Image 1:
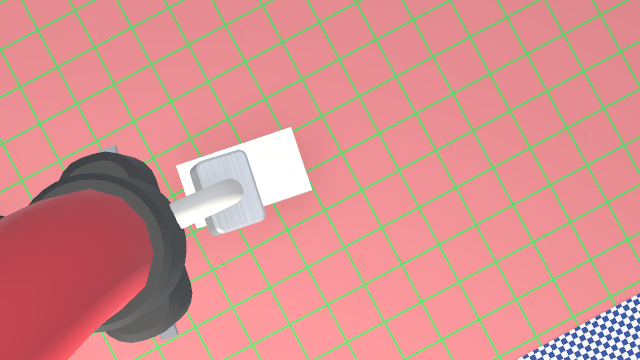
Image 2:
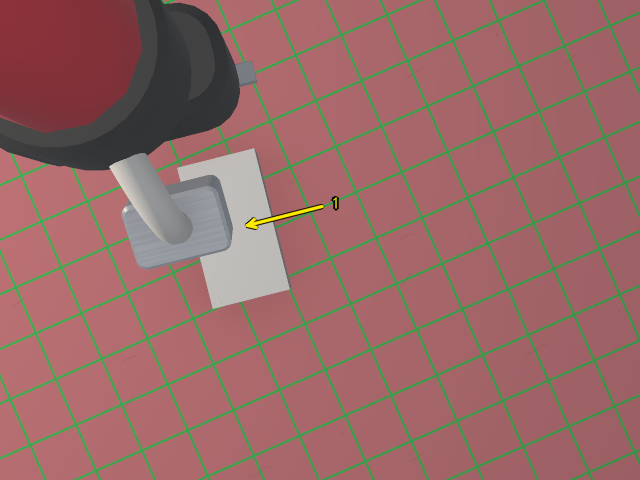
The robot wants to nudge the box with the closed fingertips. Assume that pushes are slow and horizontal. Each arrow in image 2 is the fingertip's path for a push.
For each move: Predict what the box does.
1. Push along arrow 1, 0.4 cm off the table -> It slides along with almost no turn.
